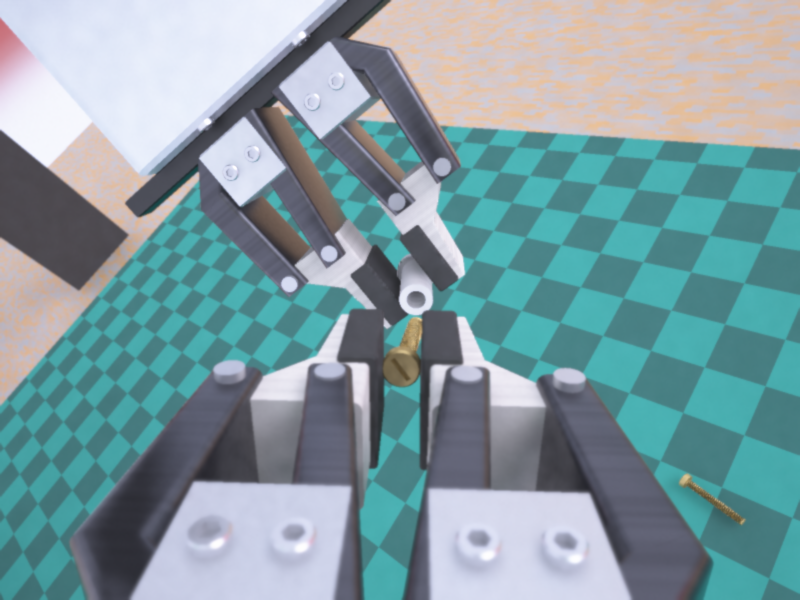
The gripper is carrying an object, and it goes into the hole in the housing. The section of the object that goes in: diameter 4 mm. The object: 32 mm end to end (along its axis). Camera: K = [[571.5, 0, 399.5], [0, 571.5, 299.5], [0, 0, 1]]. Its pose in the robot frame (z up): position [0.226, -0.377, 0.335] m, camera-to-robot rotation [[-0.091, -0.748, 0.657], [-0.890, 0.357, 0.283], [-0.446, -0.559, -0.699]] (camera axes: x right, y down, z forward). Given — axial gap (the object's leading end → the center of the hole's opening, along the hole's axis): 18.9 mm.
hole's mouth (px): (416, 299)
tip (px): (416, 324)
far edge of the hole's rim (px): (416, 308)
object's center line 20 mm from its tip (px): (407, 349)
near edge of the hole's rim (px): (416, 290)
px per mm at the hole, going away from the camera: 3.3
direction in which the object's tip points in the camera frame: [0.12, -0.22, 0.97]
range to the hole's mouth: 15.9 cm
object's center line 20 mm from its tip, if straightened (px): (415, 364)
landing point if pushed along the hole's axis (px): (416, 295)
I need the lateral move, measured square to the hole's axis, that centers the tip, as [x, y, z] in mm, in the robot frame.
[-0.5, 0.6, -0.9]
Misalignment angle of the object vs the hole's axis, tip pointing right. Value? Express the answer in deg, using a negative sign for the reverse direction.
+5
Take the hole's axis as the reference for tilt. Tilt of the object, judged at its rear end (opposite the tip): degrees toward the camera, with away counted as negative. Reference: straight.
9°
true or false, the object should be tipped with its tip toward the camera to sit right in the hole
true
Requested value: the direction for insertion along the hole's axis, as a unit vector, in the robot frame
[0.89, 0.10, -0.45]
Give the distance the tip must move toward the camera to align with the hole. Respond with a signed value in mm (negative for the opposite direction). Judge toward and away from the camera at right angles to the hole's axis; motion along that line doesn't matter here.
-1.2
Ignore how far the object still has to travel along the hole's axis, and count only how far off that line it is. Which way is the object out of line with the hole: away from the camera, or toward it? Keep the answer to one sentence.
It is out of line toward the camera.
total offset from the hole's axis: 1.2 mm
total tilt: 11°
